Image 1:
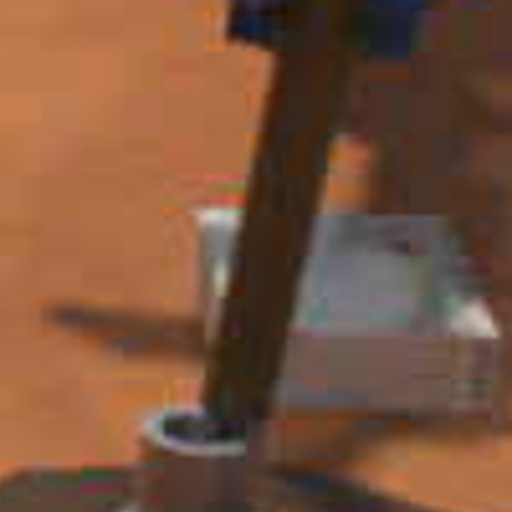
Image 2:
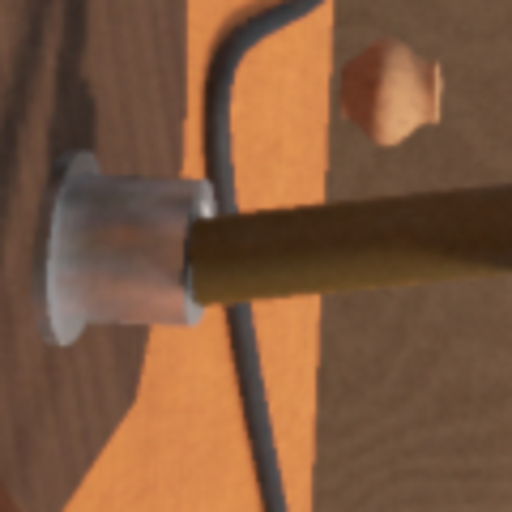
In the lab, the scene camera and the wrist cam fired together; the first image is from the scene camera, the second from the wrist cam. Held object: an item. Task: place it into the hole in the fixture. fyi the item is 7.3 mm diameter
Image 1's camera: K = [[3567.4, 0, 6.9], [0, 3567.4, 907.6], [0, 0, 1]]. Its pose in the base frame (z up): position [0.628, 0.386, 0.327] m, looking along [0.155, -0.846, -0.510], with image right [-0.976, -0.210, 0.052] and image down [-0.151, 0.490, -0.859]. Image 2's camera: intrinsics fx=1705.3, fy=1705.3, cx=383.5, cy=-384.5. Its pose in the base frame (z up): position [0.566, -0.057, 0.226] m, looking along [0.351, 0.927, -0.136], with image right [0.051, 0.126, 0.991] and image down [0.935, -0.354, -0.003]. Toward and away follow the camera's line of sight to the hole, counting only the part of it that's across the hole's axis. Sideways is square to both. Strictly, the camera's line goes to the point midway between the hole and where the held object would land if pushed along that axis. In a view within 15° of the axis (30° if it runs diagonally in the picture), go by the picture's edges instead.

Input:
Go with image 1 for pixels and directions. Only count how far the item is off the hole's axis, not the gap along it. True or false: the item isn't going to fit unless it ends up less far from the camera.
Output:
True

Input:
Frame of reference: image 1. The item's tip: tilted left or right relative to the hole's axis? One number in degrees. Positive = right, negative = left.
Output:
-7

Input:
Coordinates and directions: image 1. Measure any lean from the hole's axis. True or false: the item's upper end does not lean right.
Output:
false

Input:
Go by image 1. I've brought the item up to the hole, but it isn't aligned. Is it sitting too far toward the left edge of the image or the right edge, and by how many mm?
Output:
The right edge, 3 mm

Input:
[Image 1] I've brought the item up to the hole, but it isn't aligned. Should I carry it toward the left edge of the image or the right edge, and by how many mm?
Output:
The left edge, 3 mm

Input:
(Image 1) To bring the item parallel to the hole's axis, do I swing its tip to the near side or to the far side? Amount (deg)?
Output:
5 degrees to the near side
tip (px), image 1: [235, 405]
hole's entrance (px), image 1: [203, 428]
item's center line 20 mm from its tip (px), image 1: [276, 222]
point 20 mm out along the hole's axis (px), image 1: [219, 234]
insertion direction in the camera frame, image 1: [-0.05, 0.86, 0.51]
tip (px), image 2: [200, 261]
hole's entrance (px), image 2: [199, 251]
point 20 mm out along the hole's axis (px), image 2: [423, 262]
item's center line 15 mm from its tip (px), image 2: [371, 243]
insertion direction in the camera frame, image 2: [-0.99, 0.00, 0.14]
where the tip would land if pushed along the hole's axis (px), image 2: [186, 260]
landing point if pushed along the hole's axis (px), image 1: [234, 417]
